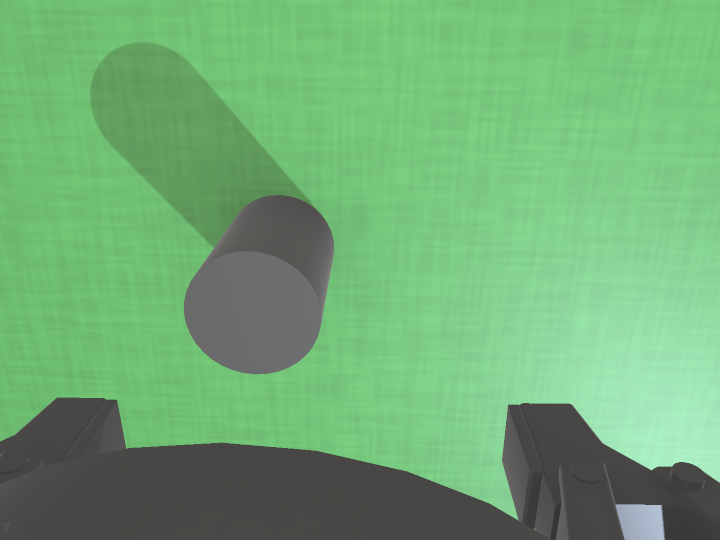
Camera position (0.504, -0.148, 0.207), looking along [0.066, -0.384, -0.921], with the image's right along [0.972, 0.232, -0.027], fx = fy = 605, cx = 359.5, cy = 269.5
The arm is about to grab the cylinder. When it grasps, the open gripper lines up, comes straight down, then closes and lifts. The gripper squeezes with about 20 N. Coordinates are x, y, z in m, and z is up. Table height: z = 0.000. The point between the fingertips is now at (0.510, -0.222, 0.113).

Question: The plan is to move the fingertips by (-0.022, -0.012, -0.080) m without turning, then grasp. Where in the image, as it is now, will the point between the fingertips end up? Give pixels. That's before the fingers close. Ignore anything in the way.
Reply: (263, 286)

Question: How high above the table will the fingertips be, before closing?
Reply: 0.033 m

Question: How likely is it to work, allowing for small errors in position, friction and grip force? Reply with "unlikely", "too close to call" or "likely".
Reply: likely
